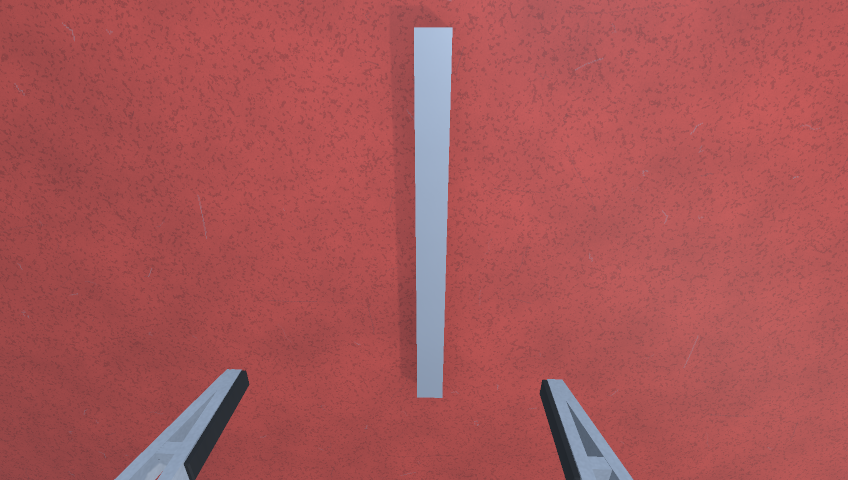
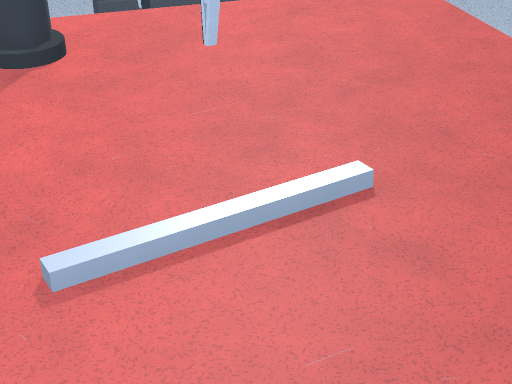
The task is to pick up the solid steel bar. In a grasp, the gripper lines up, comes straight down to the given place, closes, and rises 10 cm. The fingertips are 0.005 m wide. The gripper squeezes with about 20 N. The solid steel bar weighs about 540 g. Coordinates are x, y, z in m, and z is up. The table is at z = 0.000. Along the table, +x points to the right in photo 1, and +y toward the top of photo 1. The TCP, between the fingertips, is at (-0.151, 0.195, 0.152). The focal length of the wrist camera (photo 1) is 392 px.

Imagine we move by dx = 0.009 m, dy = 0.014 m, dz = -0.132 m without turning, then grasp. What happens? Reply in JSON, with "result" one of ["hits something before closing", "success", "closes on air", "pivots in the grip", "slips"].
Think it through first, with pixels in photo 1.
Open fingertips: (358, 188) and (503, 191)
Their height above the table: 0.020 m
Way in: clear.
Between the pads: nothing. They close 0.006 m short of it.
Answer: {"result": "closes on air"}

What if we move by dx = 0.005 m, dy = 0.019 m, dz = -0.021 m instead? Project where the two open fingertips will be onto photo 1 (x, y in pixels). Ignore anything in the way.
(282, 280) and (548, 287)

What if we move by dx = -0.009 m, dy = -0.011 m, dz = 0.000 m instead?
(224, 403) and (503, 413)
